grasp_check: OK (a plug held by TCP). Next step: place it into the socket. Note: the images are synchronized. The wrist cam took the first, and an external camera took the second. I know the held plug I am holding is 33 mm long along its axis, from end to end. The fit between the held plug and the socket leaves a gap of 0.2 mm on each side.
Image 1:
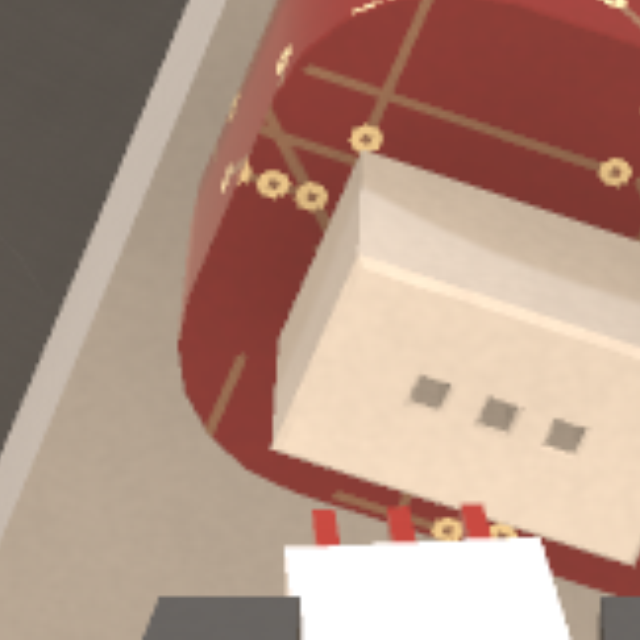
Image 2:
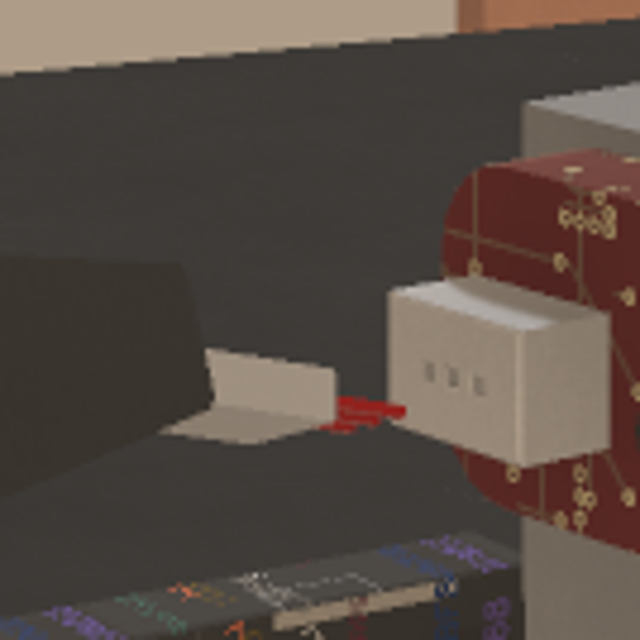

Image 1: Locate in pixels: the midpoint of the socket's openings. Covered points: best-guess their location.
[498, 417]

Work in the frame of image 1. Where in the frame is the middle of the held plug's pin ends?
[397, 517]

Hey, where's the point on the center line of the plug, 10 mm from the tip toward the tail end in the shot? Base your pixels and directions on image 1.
[414, 598]

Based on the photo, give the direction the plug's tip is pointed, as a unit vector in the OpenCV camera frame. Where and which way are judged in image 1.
[-0.09, -0.12, 0.99]

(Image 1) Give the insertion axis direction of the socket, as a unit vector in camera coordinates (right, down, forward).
[0.00, -0.38, 0.92]

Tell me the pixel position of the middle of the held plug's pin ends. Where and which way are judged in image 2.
[376, 419]

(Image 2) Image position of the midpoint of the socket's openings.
[452, 378]

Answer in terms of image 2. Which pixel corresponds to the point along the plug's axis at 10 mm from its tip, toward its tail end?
[285, 406]

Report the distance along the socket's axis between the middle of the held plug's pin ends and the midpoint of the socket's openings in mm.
5.3 mm

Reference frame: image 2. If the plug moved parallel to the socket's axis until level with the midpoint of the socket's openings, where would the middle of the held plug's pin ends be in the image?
[426, 409]

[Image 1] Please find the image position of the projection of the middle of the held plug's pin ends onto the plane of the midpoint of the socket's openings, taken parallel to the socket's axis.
[399, 450]

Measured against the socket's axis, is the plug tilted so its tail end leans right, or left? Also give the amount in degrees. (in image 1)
5 degrees right

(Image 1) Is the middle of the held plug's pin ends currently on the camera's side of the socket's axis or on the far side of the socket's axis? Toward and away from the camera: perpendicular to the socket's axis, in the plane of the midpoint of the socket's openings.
Far side

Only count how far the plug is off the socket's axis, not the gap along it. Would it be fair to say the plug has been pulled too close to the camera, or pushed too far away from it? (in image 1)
pushed

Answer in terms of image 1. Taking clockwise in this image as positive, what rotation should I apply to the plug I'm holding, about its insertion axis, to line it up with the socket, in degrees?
+21°

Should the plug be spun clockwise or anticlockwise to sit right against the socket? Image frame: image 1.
clockwise

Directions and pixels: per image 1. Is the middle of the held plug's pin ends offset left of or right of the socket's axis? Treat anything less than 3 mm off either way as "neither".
Left

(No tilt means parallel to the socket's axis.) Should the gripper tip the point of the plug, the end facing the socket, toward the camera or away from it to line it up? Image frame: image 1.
Toward the camera

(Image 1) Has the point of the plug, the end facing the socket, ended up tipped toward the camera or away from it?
Away from it
